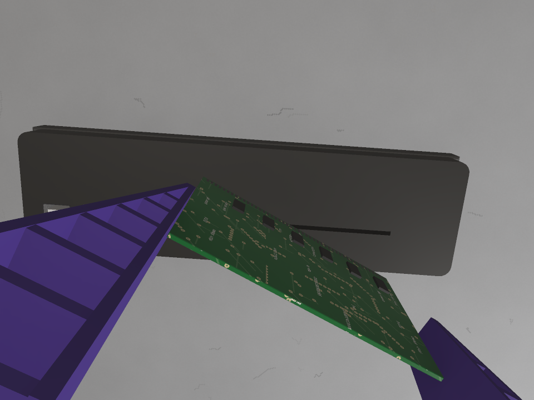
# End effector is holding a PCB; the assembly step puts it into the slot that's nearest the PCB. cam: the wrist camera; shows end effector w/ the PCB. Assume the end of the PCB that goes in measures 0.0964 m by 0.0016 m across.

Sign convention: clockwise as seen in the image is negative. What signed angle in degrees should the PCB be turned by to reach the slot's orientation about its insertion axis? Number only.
27
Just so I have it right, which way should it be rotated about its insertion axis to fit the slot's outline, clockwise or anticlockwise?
Anticlockwise
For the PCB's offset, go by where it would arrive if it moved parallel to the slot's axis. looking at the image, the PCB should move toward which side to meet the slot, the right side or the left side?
the left side
